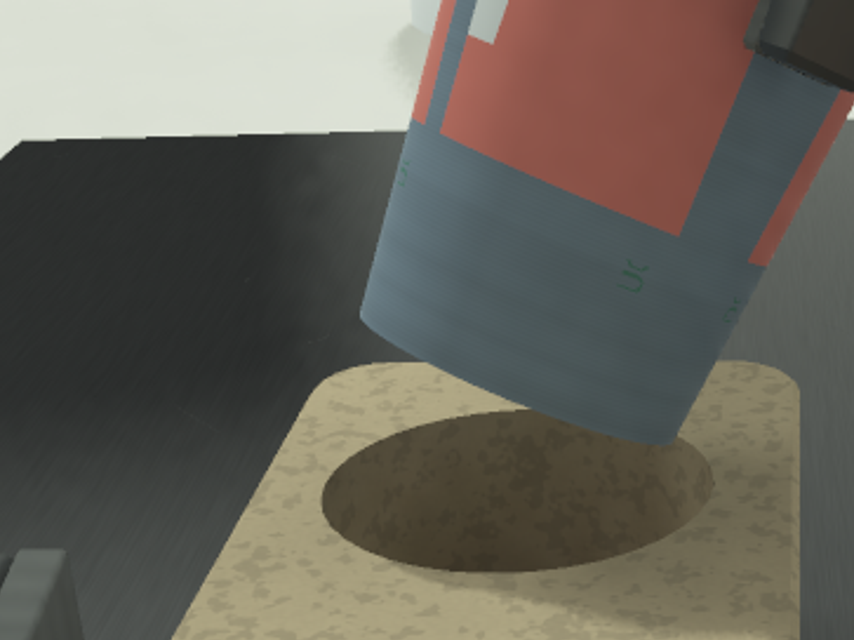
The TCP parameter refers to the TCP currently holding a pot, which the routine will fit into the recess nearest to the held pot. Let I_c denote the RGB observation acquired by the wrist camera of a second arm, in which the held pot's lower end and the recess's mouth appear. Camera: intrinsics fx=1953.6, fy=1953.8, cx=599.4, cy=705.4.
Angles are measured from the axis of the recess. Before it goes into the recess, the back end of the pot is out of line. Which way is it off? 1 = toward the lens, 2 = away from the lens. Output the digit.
2

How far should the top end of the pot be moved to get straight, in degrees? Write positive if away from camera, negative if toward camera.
-12.1°

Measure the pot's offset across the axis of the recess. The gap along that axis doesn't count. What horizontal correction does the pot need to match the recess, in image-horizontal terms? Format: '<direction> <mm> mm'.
left 1 mm

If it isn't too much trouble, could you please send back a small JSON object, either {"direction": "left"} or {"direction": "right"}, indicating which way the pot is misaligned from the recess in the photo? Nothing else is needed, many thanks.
{"direction": "right"}

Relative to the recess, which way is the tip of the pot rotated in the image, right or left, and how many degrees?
Left, 25.1 degrees

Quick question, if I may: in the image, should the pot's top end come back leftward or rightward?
It should come back 25.1° leftward.

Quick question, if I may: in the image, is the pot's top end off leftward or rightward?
It is off 25.1° rightward.

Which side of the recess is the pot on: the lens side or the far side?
the lens side

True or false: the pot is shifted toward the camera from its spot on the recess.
True

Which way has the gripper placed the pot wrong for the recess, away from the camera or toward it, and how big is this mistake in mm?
Toward the camera, 2 mm.
